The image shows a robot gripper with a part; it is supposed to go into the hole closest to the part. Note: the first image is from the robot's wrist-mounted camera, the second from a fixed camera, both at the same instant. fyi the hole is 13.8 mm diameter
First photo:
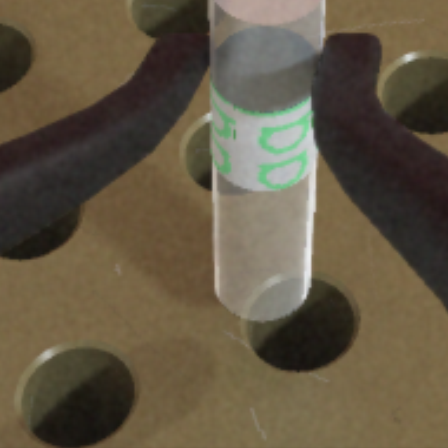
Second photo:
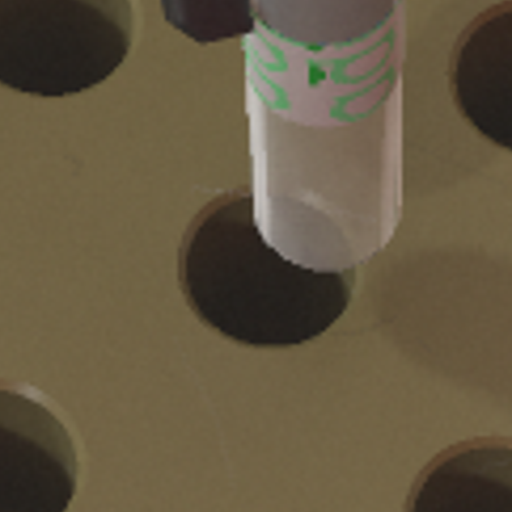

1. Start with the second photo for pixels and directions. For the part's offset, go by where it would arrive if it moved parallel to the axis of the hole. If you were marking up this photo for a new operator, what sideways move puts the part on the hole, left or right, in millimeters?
Left, 3.8 mm
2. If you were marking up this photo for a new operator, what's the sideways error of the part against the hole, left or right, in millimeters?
Right, 3.8 mm
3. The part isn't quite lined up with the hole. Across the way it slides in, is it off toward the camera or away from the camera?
away
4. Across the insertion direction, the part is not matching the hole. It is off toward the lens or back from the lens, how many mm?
Back from the lens, 1.8 mm.
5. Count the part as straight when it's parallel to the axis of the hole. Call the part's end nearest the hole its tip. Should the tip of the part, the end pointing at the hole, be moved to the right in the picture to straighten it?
No
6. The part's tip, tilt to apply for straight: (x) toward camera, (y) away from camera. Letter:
x
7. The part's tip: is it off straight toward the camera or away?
Away, by 2°.
